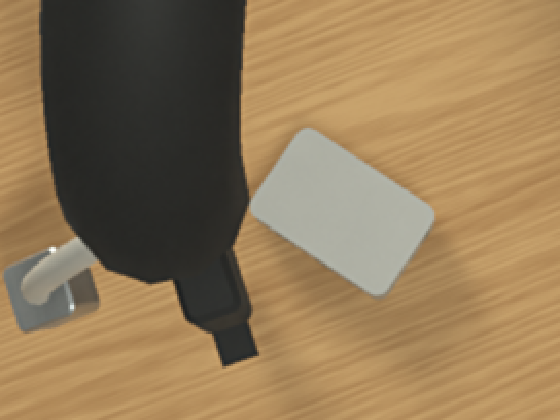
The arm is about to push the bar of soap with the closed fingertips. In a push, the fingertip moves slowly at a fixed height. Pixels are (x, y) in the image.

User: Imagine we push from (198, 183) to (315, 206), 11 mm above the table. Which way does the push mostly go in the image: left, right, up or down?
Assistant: right

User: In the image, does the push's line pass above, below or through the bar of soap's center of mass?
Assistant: Through it

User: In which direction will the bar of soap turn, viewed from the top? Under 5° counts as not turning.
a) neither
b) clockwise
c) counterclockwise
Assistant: a
